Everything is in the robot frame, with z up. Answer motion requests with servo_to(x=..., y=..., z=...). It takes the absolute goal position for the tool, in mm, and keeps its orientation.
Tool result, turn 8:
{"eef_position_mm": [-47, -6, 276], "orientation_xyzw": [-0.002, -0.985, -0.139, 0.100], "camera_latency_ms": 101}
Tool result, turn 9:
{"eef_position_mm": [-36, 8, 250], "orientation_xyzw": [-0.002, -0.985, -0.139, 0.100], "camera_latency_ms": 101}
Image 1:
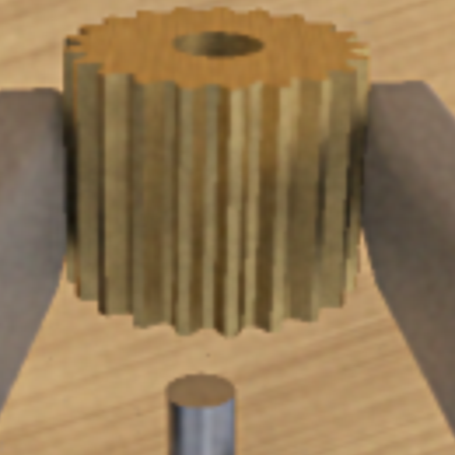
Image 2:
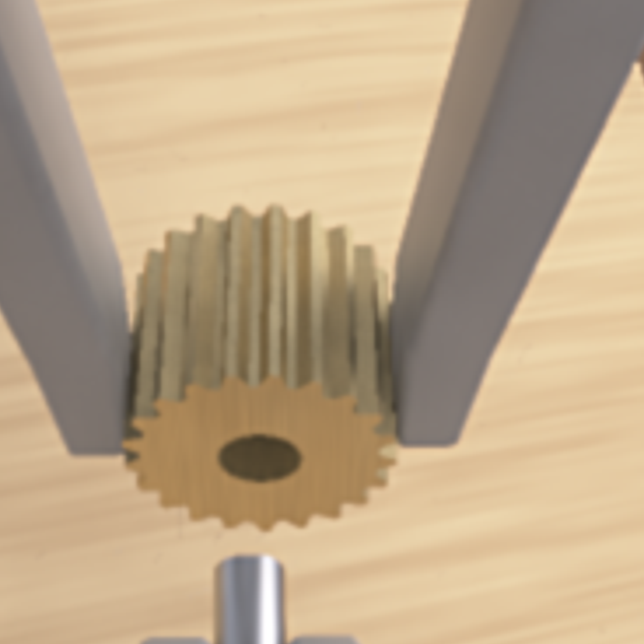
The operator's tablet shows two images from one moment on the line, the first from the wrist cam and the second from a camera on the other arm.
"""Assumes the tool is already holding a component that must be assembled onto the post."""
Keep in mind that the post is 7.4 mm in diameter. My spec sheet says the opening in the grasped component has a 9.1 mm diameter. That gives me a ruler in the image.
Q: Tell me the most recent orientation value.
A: [-0.002, -0.985, -0.139, 0.100]

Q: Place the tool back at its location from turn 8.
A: servo_to(x=-47, y=-6, z=276)
